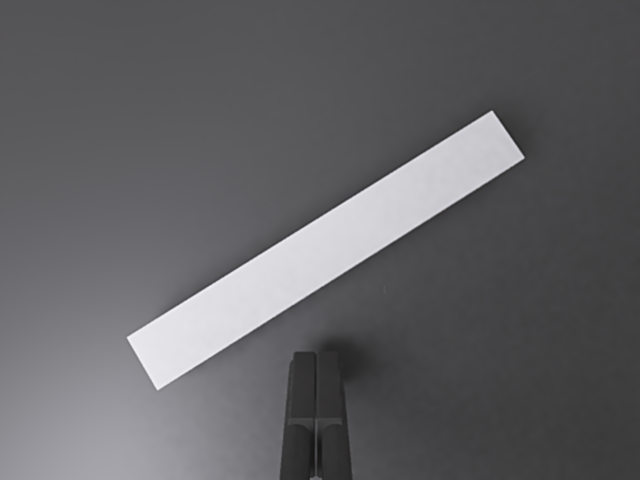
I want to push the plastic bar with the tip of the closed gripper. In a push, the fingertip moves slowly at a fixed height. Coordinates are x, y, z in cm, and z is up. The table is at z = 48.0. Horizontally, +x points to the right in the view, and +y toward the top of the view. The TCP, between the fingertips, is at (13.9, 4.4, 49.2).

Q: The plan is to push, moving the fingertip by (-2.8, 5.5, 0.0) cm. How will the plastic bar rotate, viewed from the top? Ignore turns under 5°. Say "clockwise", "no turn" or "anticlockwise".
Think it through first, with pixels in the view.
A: The push goes from (315, 377) to (235, 215).
In the view, it goes mostly up.
The center of mass is at (329, 249).
The push's line passes left of the center of mass.
Pushing up, left of the center of mass, turns it clockwise.
Answer: clockwise

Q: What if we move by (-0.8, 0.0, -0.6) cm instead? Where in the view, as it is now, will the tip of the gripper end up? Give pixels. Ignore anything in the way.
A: (291, 374)
